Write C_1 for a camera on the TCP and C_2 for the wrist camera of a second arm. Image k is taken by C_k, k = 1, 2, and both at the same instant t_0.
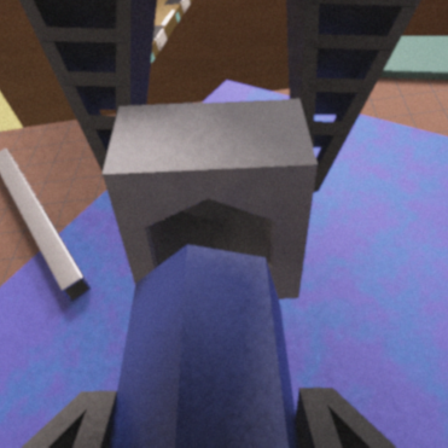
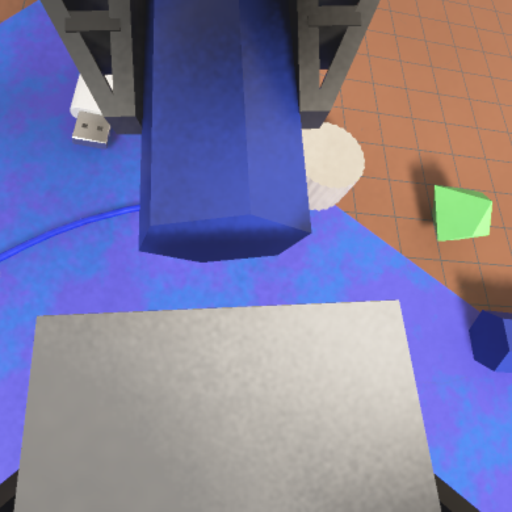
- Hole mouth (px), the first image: [212, 247]
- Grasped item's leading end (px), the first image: [210, 294]
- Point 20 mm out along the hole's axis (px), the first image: [213, 367]
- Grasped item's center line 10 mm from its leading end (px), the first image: [209, 359]
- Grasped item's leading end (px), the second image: [222, 242]
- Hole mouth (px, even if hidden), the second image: [223, 343]
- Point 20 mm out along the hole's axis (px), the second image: [216, 190]
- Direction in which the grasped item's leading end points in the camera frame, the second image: [0.05, 0.94, -0.34]
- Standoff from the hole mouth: 11.1 mm
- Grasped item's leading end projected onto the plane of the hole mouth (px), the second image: [226, 337]
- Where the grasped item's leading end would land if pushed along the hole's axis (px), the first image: [209, 233]

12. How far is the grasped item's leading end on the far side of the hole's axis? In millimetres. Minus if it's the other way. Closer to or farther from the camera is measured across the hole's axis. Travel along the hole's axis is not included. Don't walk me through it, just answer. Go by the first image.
-3.7

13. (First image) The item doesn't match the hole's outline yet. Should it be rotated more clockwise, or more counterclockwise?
It should be rotated more clockwise.

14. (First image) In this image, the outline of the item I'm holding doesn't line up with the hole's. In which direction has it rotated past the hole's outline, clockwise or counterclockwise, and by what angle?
Counterclockwise, 13°.

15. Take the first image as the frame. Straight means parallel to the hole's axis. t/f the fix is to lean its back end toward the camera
false

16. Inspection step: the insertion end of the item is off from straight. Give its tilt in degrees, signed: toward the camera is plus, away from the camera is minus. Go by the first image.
-5°
